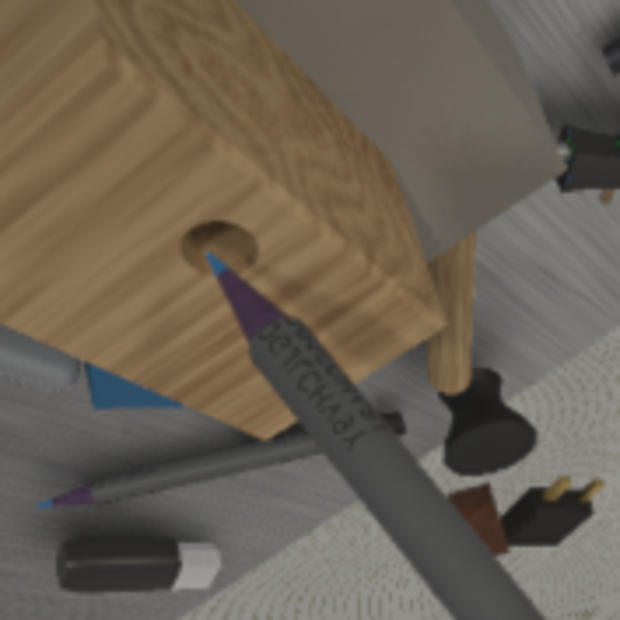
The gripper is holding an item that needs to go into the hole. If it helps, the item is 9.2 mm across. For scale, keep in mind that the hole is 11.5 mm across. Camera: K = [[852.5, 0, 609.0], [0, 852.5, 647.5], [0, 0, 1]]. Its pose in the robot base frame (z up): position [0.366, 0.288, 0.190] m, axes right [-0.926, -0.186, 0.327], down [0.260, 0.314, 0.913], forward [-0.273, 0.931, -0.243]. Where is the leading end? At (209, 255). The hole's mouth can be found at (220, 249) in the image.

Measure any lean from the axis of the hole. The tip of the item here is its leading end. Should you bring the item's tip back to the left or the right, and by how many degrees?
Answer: The right, 19°

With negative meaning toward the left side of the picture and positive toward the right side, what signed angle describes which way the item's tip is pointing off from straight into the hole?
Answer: -19°

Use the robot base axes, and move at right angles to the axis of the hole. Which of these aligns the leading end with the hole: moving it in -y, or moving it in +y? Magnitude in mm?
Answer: +y, 8.3 mm

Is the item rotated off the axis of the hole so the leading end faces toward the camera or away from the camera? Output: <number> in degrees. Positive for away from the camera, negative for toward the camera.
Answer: 6

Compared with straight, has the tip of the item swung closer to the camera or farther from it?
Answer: farther

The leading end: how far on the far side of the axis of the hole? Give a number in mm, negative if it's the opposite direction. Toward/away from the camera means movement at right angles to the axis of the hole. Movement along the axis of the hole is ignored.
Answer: -8.3

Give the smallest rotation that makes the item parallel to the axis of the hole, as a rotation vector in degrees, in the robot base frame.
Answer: [-5, 19, 0]

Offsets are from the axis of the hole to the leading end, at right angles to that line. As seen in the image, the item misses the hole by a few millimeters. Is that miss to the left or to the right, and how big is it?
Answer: To the left, 1.7 mm

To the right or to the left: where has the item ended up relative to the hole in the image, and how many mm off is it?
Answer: To the left, 1.7 mm

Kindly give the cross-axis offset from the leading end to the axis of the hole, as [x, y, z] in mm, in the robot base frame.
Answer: [-1.4, 8.3, 0.0]
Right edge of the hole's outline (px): (258, 246)
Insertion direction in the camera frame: [-0.33, -0.91, 0.24]
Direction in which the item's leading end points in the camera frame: [-0.62, -0.75, 0.22]
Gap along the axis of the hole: 8.6 mm
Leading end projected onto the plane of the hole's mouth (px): (196, 208)
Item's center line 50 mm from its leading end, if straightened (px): (291, 563)
